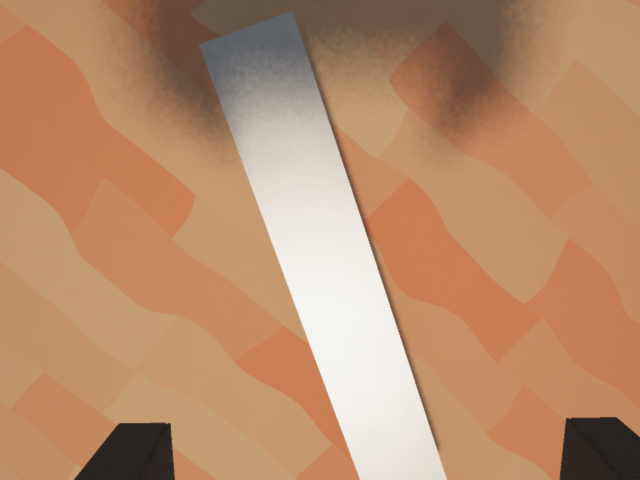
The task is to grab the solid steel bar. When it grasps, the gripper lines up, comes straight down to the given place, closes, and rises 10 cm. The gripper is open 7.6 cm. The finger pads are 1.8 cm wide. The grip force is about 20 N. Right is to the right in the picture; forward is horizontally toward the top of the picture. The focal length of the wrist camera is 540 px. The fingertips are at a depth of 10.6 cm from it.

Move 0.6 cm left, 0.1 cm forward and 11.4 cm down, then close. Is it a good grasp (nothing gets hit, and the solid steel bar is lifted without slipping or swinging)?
No

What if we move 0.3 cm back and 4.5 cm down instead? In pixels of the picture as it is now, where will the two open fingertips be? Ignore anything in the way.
(215, 373) and (488, 370)

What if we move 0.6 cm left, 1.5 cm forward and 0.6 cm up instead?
(127, 409) and (550, 404)

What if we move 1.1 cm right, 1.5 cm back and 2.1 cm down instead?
(246, 462) and (562, 458)

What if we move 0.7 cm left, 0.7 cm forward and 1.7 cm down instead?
(158, 390) and (497, 386)
